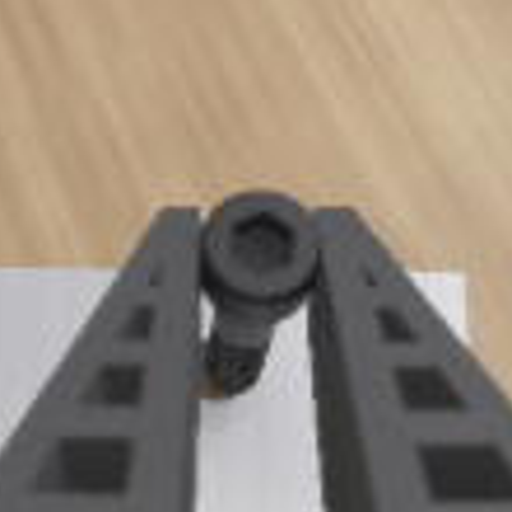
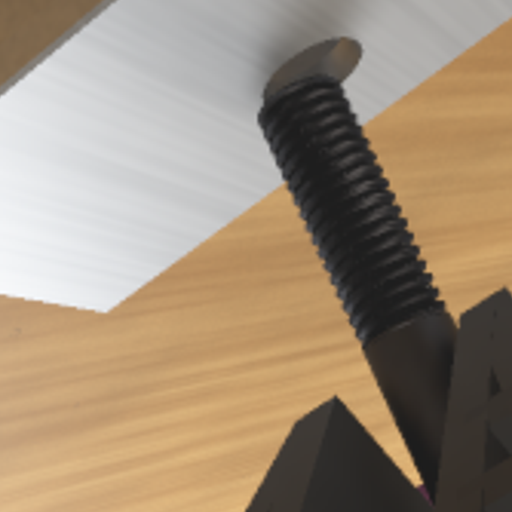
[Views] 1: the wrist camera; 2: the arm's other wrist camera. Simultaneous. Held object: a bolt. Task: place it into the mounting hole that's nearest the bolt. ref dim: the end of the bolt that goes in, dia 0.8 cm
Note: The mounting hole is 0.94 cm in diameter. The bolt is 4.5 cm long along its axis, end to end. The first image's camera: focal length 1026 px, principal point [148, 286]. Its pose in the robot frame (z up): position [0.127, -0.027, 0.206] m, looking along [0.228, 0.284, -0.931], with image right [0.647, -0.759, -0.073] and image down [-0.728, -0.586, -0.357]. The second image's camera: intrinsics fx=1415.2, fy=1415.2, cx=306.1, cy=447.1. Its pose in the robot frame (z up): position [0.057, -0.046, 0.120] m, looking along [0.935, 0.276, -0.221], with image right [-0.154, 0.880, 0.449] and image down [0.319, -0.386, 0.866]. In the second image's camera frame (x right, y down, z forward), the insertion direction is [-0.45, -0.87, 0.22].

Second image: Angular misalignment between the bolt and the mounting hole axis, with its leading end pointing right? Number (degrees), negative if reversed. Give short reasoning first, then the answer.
Leading end at [298, 101]
20 mm back along its center line: [395, 309]
If it were straight, that would be at [408, 301]
The difference has a component of 15.3 px left
At about 12.42 px/mm, that's 15.3 / 12.42 = 1.2 mm
Its tail end leans asin(1.2 / 20) = 3° that way, so its leading end points right
Answer: 3
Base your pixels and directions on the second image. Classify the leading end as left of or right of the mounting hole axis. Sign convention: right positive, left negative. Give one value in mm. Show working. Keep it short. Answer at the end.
Leading end at [298, 101], mounting hole at [312, 74]
Gap along the axis ≈ 1.3 mm
Pushed straight in, it lands at [291, 88]
Its miss has a component of 25.7 px left
Scale that way ≈ 11.99 px/mm
Offset = 25.7 / 11.99 = 2.1 mm
Answer: -2.1
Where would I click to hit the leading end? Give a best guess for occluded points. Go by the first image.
[233, 368]
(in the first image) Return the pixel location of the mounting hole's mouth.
[217, 369]
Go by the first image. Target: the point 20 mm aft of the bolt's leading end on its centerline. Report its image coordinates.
[243, 323]
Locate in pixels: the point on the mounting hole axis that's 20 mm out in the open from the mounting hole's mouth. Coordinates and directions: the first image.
[216, 322]
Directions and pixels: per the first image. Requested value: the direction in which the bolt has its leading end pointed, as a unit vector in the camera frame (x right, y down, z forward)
[0.01, 0.35, 0.94]
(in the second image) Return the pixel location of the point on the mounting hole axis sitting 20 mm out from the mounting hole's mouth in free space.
[424, 274]
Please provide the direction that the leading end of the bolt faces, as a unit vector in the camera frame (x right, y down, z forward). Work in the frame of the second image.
[-0.40, -0.89, 0.21]
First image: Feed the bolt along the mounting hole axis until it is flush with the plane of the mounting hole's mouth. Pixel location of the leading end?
[232, 371]
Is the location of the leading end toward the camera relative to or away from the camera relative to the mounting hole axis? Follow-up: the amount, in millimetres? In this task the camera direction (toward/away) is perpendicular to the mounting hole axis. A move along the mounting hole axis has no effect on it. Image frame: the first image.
0.4 mm toward
